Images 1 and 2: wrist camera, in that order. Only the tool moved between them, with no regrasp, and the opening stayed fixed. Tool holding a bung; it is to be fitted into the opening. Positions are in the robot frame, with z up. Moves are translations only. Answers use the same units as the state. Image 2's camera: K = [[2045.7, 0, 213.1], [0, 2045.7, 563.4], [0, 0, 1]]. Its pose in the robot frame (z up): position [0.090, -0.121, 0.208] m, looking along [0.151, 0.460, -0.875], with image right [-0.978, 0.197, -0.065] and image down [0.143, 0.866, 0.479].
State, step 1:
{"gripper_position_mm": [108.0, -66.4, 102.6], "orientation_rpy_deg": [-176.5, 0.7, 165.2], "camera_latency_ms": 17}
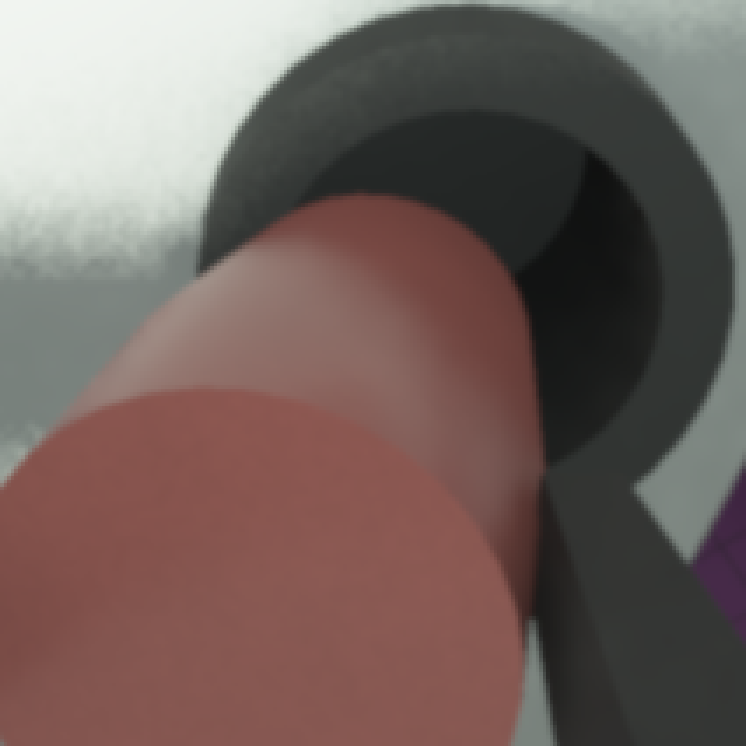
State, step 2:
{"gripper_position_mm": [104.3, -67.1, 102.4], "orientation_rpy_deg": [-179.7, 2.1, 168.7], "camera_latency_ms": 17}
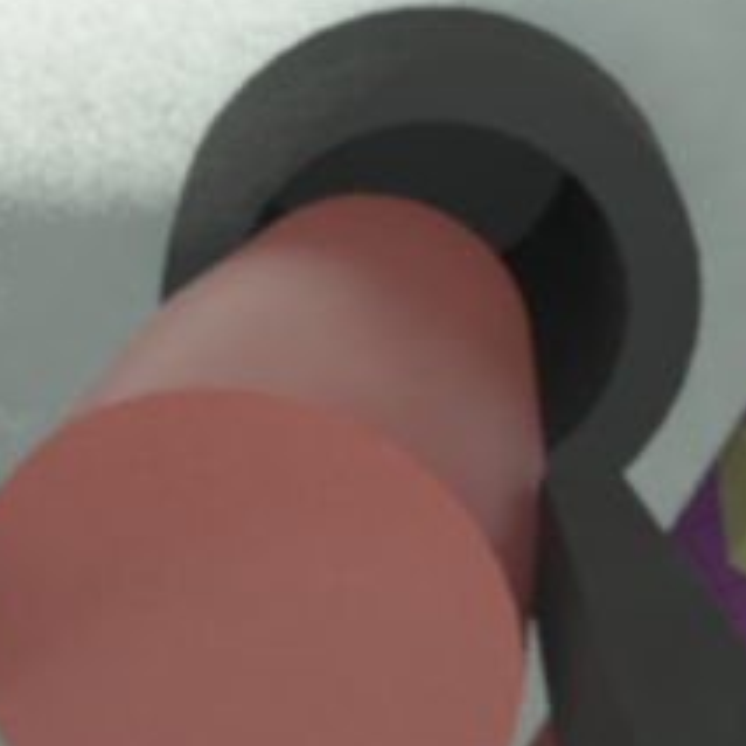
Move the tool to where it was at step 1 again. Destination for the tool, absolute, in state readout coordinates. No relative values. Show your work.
Now at [104.3, -67.1, 102.4]
Move by [3.7, 0.7, 0.2]
x: 104.3 + 3.7 = 108.0
y: -67.1 + 0.7 = -66.4
z: 102.4 + 0.2 = 102.6
Final answer: [108.0, -66.4, 102.6]

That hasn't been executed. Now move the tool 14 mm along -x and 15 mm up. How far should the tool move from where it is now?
[-14.0, 0.0, 15.0]

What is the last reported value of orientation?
[-179.7, 2.1, 168.7]

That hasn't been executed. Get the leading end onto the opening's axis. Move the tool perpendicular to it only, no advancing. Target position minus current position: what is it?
[-4.3, -0.6, 0.0]
